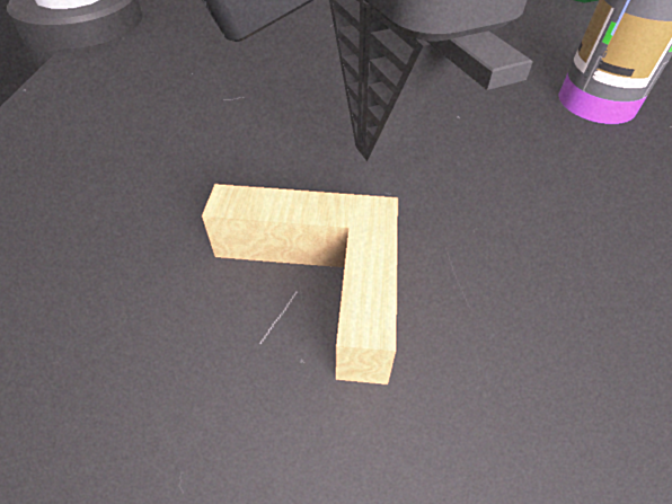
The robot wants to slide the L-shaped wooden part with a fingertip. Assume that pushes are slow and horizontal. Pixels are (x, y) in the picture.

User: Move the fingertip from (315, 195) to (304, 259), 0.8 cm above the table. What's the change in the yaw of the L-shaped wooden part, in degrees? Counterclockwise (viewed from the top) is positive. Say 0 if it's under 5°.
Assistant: 22

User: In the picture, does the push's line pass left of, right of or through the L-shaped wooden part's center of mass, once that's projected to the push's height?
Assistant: Left of it

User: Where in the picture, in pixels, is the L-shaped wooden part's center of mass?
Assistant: (327, 255)

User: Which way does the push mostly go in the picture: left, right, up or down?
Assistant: down
